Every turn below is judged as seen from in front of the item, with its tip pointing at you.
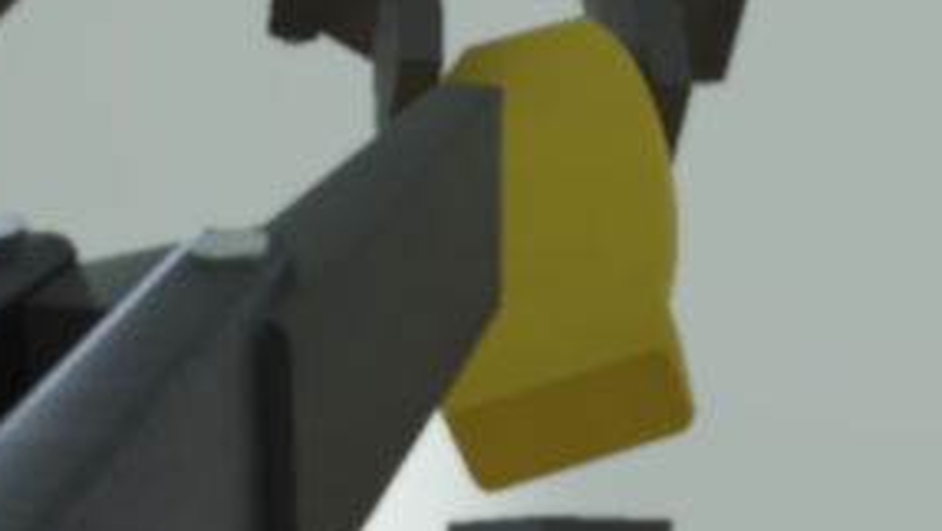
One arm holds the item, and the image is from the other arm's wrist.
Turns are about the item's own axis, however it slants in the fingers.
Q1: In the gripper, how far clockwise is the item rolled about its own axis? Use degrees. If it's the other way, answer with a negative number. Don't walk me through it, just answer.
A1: -26
